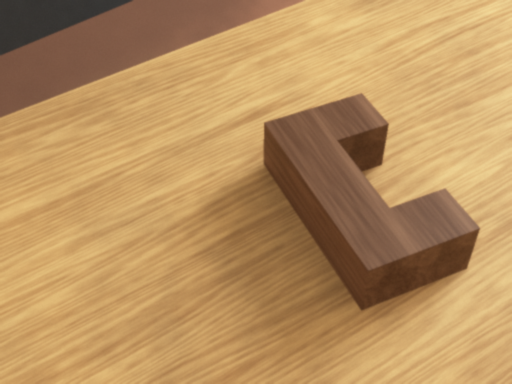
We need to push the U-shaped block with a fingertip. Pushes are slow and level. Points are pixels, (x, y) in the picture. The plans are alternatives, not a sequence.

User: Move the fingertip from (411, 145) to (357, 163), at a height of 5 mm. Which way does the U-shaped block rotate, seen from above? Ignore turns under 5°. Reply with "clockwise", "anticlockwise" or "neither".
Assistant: anticlockwise

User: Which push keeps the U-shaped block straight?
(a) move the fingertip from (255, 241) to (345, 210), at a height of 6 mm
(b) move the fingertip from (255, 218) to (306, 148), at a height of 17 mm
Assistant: (a)
